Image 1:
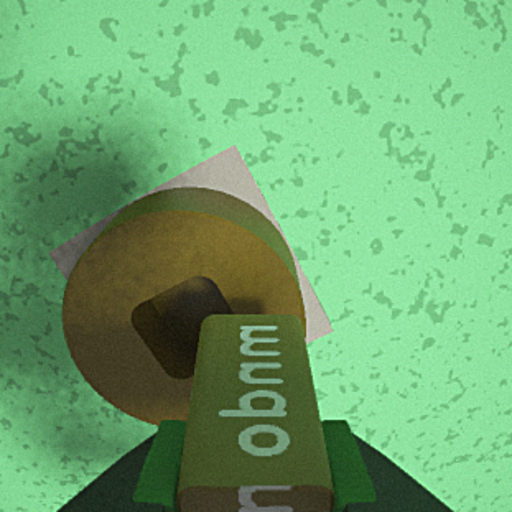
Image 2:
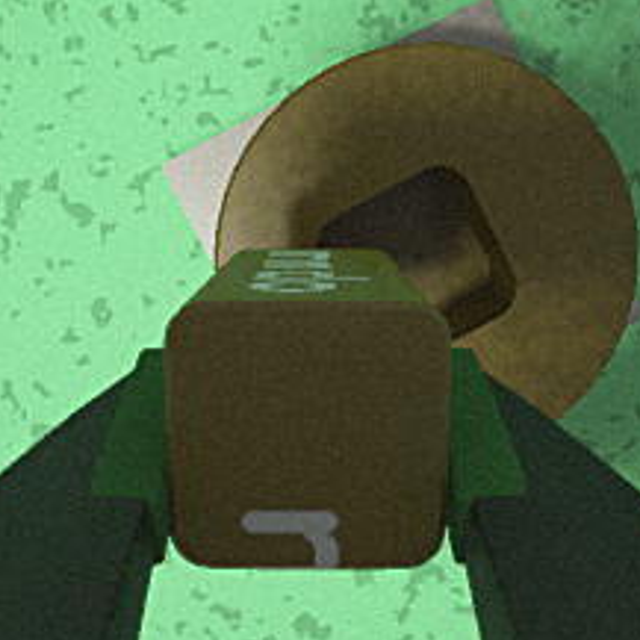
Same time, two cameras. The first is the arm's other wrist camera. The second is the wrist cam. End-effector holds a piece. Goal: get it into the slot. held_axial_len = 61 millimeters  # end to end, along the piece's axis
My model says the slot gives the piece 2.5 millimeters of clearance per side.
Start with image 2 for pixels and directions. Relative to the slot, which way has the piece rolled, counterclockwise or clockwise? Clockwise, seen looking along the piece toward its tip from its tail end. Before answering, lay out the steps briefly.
Across its tip, its midline runs from (230, 332) to (389, 332)
Matched to the slot, that would run from (239, 368) to (381, 295)
So it's rolled about 28° clockwise
=> clockwise

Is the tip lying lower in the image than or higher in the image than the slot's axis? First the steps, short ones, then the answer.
Tip at (310, 332), slot at (418, 267)
Gap along the axis ≈ 27.7 mm
Pushed straight in, it lands at (309, 303)
Its miss has a component of 35.6 px toward the bottom of the picture
Scale that way ≈ 5.3 px/mm
Offset = 35.6 / 5.3 = 6.7 mm
=> lower

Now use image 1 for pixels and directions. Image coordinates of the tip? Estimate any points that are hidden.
(251, 356)

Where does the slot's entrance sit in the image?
(189, 330)

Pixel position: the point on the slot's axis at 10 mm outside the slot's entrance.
(185, 345)

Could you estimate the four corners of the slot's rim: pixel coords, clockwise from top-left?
(123, 312), (207, 269), (254, 348), (174, 384)

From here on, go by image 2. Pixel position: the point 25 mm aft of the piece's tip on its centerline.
(309, 364)

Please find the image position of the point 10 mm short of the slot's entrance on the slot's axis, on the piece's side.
(424, 274)

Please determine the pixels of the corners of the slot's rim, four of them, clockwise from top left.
(303, 232), (454, 153), (527, 301), (381, 379)

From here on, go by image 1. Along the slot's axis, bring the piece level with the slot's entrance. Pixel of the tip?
(251, 311)

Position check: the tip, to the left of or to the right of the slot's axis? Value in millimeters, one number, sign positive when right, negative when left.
19.3

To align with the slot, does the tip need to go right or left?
left
